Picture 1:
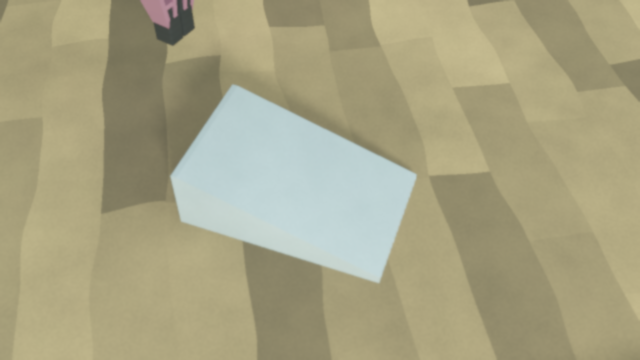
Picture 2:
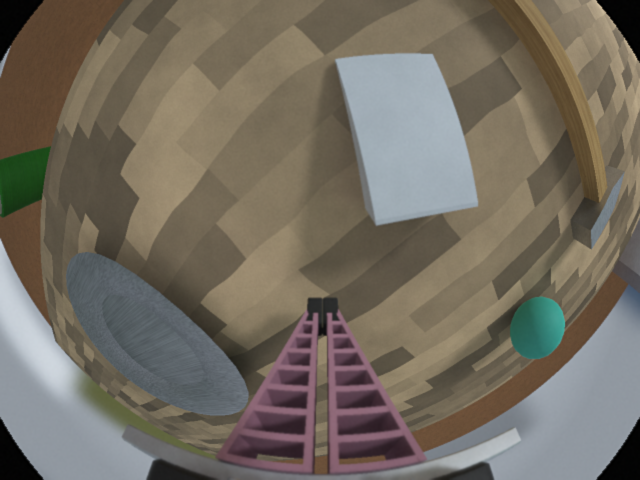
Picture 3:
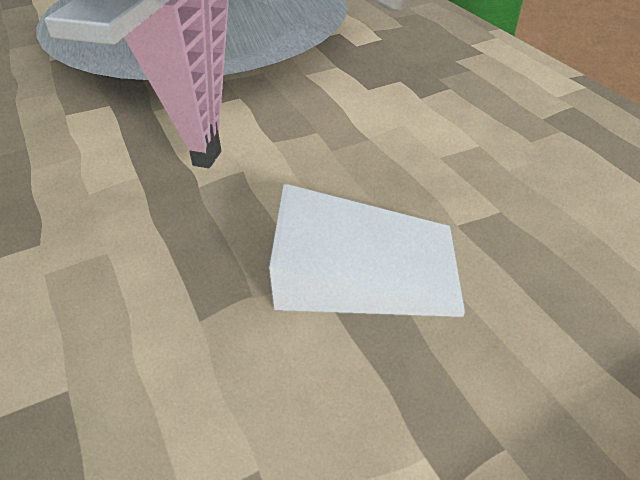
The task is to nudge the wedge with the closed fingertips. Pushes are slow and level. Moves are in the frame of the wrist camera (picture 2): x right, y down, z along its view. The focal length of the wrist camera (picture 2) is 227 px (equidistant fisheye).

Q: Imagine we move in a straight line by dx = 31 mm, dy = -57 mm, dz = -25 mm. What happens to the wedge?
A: It slides along with almost no turn.

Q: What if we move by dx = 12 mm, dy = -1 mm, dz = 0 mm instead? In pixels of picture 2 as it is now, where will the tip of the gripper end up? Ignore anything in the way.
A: [346, 302]
